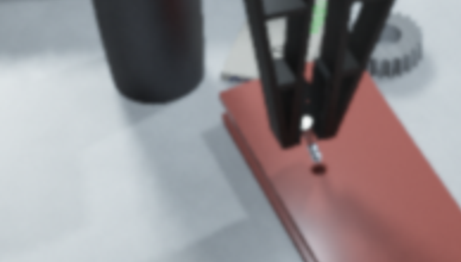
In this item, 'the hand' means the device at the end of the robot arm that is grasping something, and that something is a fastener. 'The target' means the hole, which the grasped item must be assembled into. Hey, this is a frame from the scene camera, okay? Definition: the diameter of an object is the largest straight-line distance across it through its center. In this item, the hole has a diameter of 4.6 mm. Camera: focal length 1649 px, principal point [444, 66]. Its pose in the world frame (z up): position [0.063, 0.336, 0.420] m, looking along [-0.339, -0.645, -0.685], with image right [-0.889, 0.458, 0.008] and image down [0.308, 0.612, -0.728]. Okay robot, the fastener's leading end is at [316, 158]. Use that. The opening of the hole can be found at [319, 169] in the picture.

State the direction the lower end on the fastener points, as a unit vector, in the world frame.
[-0.20, 0.03, -0.98]

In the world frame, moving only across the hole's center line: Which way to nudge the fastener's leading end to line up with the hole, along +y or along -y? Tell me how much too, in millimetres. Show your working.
Move right ≈ 0.5 mm, along [-0.93, 0.37, 0.00]
Move to the far side ≈ -1.3 mm, along [-0.37, -0.93, 0.00]
y: 0.5 × 0.37 + -1.3 × -0.93 = 1.4 mm
Answer: +y, 1.4 mm

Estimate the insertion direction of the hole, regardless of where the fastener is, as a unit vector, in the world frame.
[0.00, 0.00, -1.00]

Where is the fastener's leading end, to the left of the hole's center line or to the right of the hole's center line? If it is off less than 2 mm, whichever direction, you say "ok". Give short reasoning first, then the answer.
Lower end at [316, 158], hole at [319, 169]
Gap along the axis ≈ 3.3 mm
Pushed straight in, it lands at [317, 166]
Its miss has a component of 1.6 px left
Scale that way ≈ 3.25 px/mm
Offset = 1.6 / 3.25 = 0.5 mm
Answer: ok

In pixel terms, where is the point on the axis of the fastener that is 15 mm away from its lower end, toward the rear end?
[304, 127]

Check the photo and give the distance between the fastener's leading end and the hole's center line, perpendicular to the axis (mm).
1.4 mm
